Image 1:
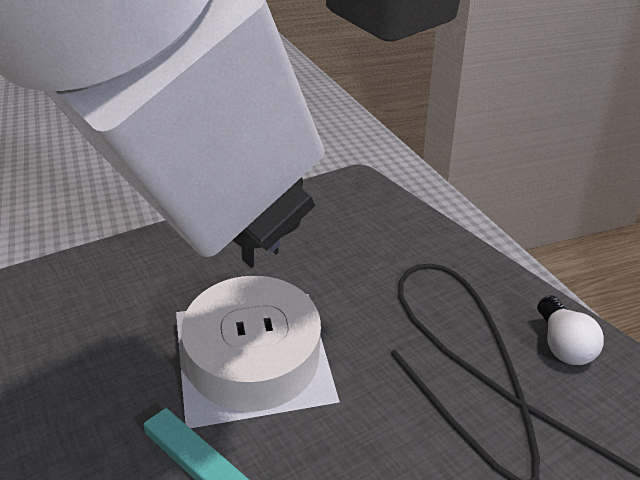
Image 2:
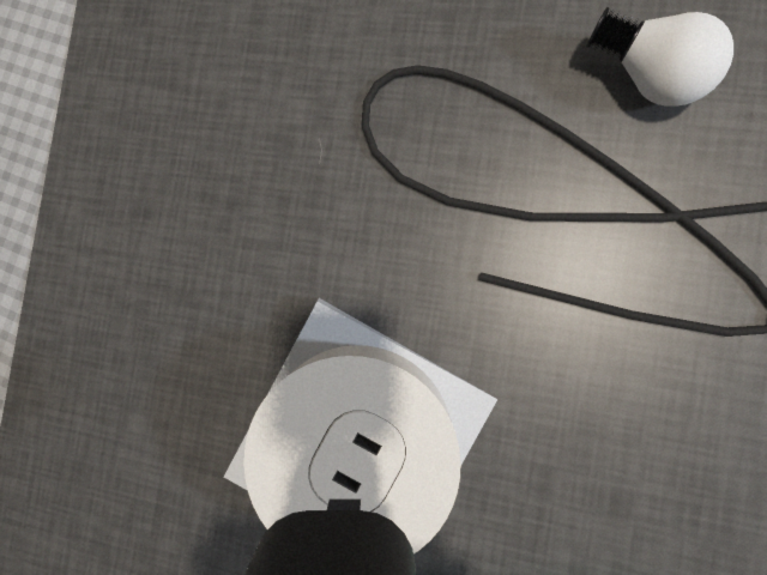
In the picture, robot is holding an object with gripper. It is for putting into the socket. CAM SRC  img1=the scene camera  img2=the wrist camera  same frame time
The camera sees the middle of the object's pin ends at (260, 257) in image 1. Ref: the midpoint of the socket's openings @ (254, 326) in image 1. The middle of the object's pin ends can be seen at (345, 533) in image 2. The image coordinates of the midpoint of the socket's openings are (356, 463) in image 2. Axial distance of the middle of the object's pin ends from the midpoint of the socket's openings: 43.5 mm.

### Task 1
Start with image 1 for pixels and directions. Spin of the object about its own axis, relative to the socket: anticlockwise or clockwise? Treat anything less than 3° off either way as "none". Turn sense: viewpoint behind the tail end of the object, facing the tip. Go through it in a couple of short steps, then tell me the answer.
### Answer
Across its tip, its midline runs from (246, 264) to (273, 249)
Matched to the socket, that would run from (243, 258) to (277, 255)
So it's rolled about 28° anticlockwise
So: anticlockwise
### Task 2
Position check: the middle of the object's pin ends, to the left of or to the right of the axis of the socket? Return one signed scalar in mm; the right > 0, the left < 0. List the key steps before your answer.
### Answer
Tip at (260, 257), socket at (254, 326)
Gap along the axis ≈ 43.5 mm
Pushed straight in, it lands at (262, 325)
Its miss has a component of 8.3 px to the right
Scale that way ≈ 2.19 px/mm
Offset = 8.3 / 2.19 = 3.8 mm
So: 3.8
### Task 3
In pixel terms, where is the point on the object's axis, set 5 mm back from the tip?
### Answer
(260, 248)
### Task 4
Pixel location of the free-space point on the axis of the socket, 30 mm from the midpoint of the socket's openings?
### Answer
(252, 280)
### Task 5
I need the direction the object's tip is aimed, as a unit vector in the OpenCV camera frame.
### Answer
[-0.06, 0.72, 0.69]
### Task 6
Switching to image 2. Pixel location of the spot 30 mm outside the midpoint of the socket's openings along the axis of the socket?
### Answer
(343, 514)
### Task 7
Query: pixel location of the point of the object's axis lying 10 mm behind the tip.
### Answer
(340, 564)
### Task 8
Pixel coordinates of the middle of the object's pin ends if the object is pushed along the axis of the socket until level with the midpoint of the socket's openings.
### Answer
(364, 452)
